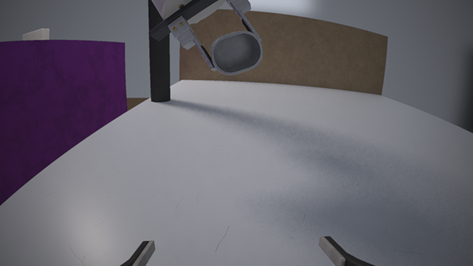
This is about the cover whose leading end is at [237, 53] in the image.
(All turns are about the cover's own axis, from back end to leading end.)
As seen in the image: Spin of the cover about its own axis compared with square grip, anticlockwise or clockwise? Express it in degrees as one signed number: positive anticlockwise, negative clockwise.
-15.1
